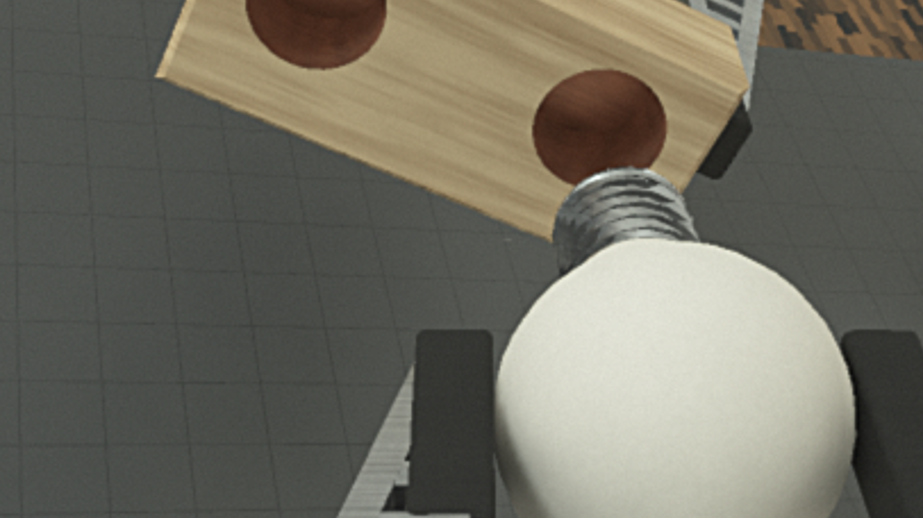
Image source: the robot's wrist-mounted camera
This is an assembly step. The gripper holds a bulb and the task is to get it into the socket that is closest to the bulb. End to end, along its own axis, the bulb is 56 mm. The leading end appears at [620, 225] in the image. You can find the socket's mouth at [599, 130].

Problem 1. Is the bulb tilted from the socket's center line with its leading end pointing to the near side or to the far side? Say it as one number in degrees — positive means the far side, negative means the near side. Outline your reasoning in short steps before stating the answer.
Leading end at [620, 225]
50 mm back along its center line: [691, 498]
If it were straight, that would be at [660, 498]
The difference has a component of 3.9 px to the far side
At about 8.09 px/mm, that's 3.9 / 8.09 = 0.5 mm
Its back end leans asin(0.5 / 50) = 1° that way, so its leading end points to the near side
So: -1

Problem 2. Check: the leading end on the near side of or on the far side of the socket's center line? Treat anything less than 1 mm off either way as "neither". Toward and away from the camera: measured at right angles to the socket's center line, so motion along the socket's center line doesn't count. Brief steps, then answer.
Leading end at [620, 225], socket at [599, 130]
Gap along the axis ≈ 28.2 mm
Pushed straight in, it lands at [605, 118]
Its miss has a component of 11.4 px to the near side
Scale that way ≈ 6.59 px/mm
Offset = 11.4 / 6.59 = 1.7 mm
So: Near side
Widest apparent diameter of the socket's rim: 135 px
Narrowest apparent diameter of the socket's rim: 119 px
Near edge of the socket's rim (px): [590, 69]
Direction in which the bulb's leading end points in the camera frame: [-0.06, -0.56, 0.83]
